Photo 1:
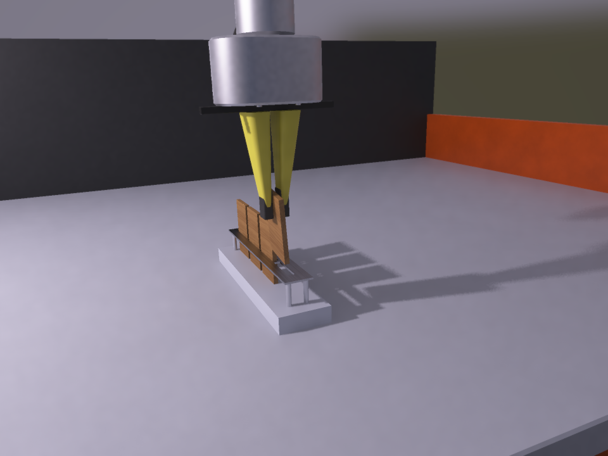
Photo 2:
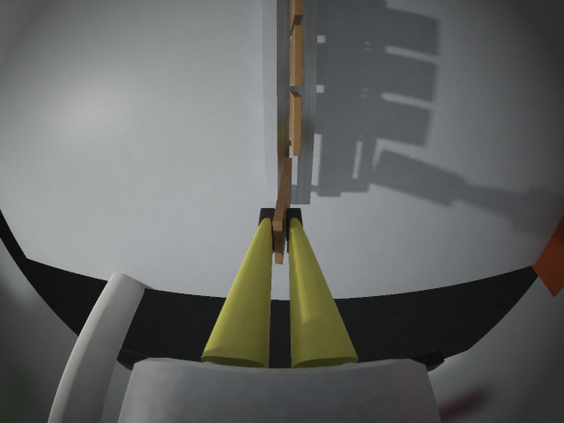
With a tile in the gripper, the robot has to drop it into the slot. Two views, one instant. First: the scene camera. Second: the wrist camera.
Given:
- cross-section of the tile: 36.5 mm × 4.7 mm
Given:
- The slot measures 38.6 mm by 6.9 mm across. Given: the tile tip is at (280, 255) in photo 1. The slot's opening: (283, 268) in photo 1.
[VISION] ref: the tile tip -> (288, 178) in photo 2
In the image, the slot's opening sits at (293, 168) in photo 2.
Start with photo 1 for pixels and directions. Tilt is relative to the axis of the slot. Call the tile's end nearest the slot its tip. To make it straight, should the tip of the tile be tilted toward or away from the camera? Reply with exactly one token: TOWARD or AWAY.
TOWARD

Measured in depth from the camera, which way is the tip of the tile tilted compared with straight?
Away from the camera

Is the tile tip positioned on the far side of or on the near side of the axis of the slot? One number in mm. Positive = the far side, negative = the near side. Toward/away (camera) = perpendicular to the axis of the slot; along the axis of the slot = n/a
-3.6

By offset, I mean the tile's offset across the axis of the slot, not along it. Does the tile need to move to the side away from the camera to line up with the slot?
Yes

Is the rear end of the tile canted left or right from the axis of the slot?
Left

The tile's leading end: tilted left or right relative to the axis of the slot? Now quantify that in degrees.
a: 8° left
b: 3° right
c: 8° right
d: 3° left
b

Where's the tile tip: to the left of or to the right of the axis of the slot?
Left
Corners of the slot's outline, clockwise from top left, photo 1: (273, 262), (279, 261), (294, 274), (288, 275)
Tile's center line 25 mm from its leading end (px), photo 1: (277, 233)
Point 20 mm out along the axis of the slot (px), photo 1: (282, 249)
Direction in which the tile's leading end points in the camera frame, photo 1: [0.07, 0.89, 0.46]
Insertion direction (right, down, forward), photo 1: [0.03, 0.96, 0.29]
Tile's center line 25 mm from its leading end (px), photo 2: (285, 198)
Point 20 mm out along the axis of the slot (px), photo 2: (294, 178)
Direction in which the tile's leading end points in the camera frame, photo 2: [0.11, -0.66, 0.74]
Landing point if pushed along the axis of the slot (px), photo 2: (288, 171)
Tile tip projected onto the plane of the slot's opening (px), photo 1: (280, 269)
